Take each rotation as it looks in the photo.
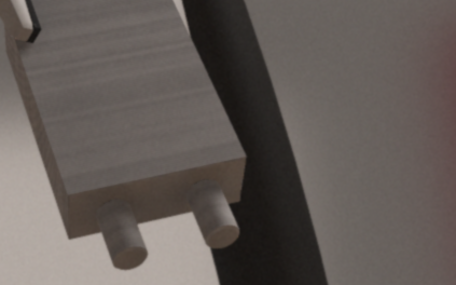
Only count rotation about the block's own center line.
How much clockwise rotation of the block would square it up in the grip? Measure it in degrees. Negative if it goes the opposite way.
28
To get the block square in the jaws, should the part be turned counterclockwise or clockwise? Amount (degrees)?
28° clockwise
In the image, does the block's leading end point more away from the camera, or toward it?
toward
